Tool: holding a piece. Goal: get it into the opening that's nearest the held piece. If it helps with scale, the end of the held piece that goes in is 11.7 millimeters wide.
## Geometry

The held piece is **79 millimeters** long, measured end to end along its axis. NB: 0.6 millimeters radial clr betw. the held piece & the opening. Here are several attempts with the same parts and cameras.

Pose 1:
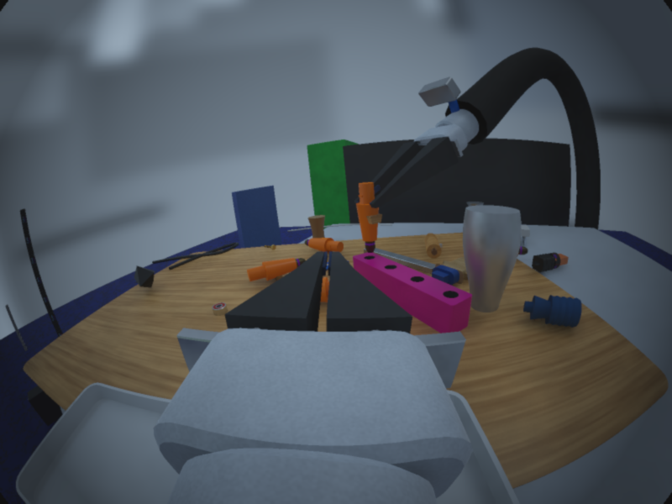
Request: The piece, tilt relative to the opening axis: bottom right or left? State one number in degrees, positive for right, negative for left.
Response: -0.4
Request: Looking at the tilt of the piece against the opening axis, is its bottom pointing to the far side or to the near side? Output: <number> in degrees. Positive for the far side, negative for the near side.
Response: +1.3
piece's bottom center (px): [370, 251]

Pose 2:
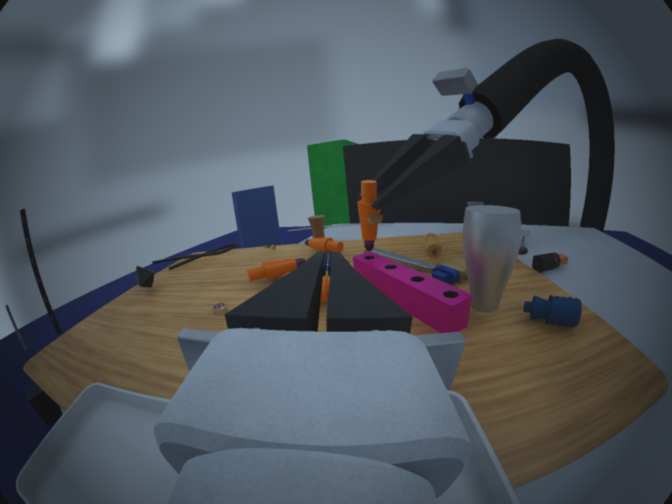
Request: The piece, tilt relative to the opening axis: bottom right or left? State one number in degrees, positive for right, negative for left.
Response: -3.6
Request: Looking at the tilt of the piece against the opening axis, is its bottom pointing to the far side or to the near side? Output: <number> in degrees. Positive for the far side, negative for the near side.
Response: +8.2
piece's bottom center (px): [369, 249]

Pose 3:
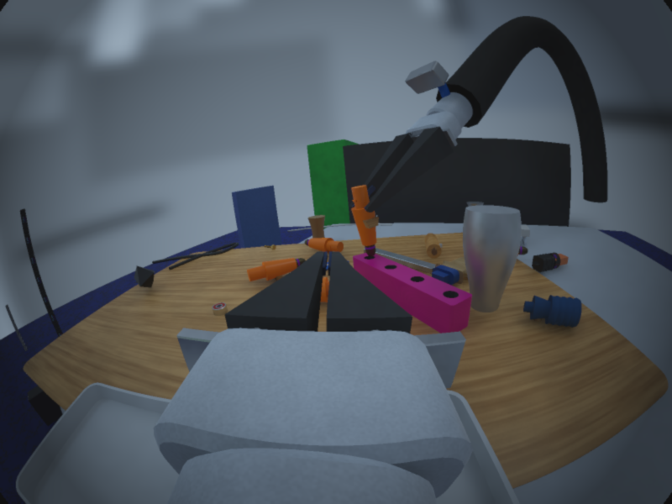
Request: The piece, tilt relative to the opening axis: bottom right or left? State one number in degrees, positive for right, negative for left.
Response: +6.1
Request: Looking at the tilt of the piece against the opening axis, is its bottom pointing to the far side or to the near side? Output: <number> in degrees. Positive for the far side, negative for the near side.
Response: +3.2
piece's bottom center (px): [371, 255]

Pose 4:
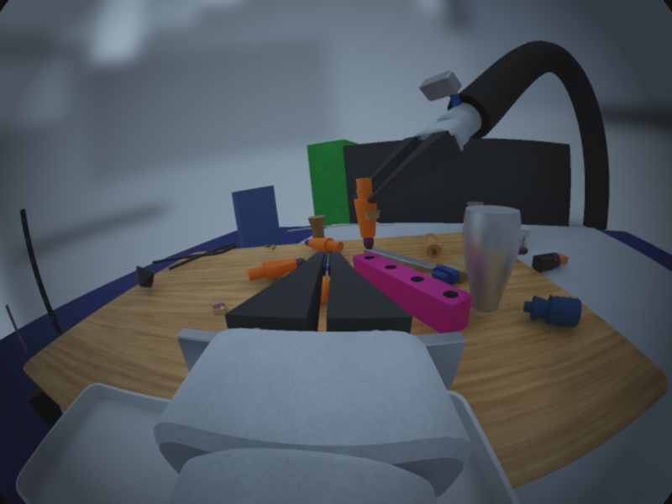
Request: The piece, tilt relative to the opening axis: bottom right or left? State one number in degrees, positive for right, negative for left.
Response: 0.0
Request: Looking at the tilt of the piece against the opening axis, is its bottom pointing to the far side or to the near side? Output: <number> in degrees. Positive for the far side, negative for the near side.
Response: 0.0
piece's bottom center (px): [369, 248]

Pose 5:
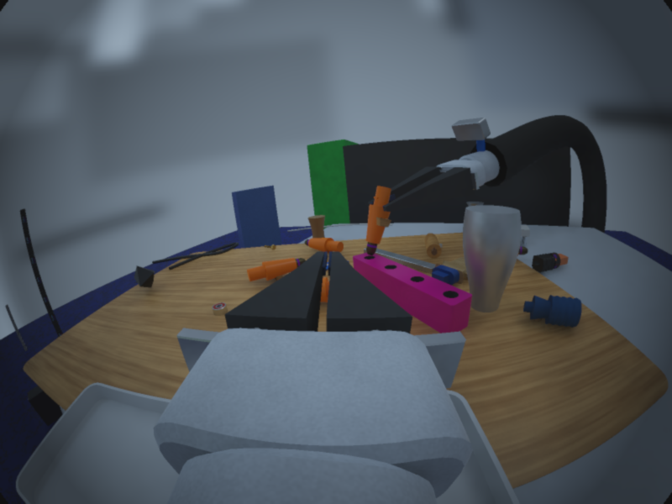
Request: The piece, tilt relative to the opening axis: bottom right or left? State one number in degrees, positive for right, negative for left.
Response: -15.8
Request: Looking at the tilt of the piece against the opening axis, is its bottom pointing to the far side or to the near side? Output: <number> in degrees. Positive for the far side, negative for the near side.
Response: -6.9
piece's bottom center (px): [370, 254]

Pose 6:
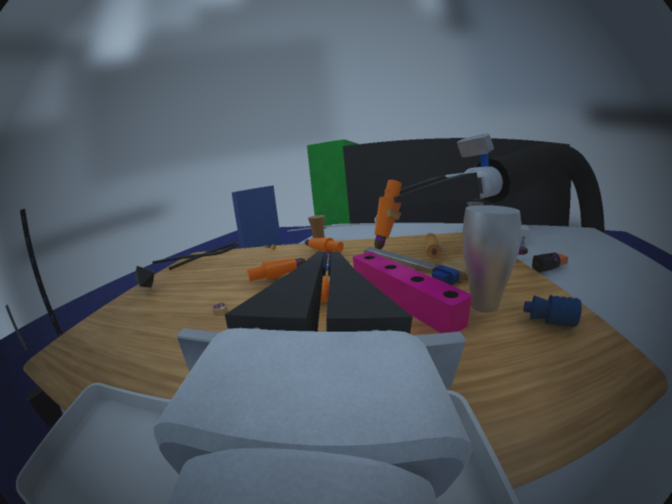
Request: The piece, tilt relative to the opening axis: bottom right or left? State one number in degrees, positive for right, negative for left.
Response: -18.4
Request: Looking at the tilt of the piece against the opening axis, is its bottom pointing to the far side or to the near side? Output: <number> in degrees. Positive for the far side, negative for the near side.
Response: -19.0
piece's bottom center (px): [377, 248]

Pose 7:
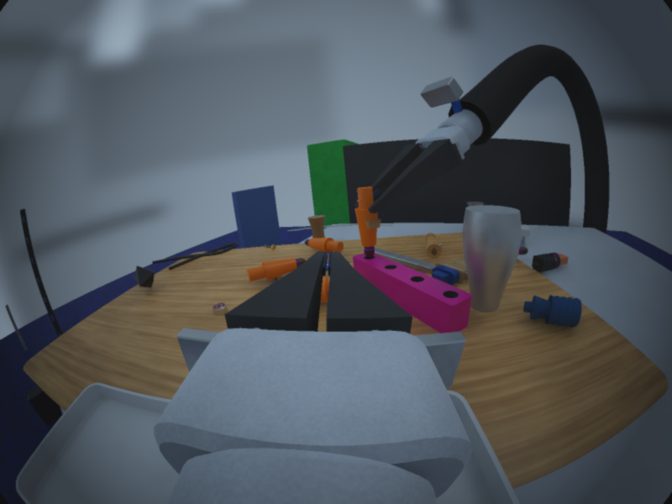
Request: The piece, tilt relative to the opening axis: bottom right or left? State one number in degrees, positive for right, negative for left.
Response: +0.1
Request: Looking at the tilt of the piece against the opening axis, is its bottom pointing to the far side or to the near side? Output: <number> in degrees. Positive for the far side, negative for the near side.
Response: +0.1
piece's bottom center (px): [369, 257]

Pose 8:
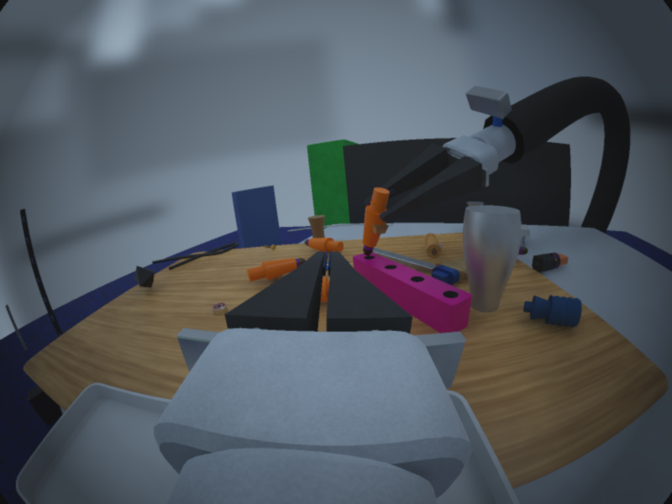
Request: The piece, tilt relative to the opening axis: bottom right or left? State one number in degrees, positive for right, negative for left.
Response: -14.7
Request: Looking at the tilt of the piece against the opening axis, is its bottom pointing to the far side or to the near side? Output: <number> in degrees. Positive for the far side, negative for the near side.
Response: +15.9
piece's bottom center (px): [366, 254]
